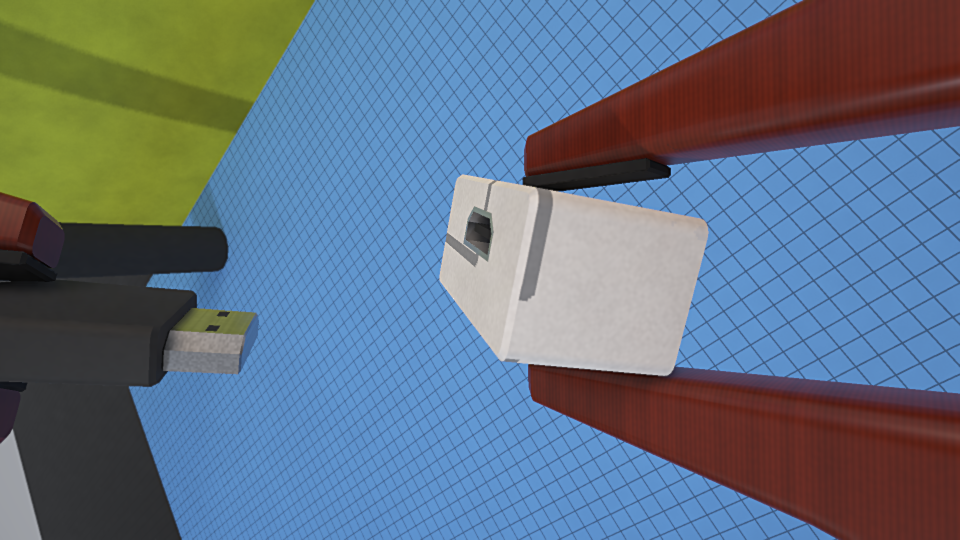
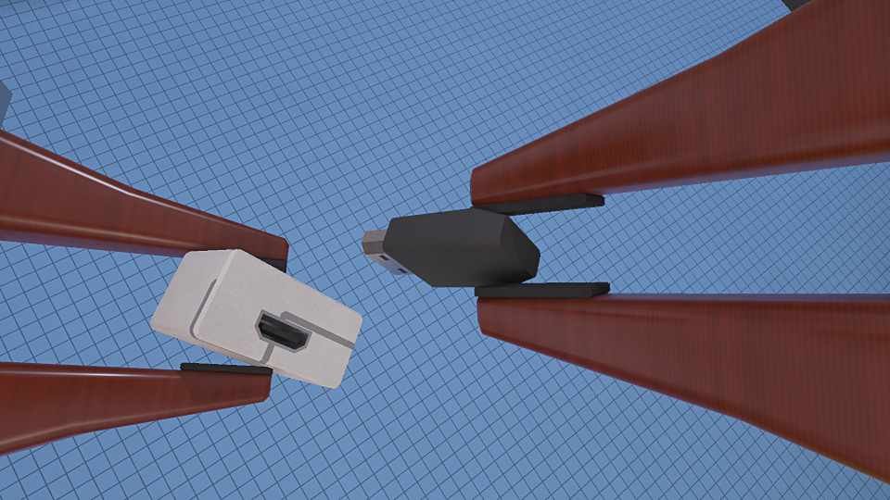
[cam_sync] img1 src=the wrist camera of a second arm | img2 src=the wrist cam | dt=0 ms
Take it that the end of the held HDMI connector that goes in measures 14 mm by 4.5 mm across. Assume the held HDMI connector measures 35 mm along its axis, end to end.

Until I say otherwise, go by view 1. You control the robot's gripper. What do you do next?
Shift the held HDMI connector 20 mm toward the top of the picture and 1 mm to the near side. Then slide it straight in.
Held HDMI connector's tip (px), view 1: [251, 338]
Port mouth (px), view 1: [478, 230]
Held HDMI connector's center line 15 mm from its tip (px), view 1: [128, 331]
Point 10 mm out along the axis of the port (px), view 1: [414, 220]
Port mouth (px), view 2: [282, 333]
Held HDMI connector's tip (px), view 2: [382, 255]
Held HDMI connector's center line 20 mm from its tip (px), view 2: [455, 251]
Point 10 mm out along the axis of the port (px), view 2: [306, 337]
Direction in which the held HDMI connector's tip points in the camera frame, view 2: [-0.79, 0.05, 0.62]
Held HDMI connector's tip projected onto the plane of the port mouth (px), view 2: [301, 257]
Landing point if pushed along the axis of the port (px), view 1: [461, 357]

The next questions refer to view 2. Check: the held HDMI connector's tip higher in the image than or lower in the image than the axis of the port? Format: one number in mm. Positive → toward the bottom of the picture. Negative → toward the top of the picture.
-19
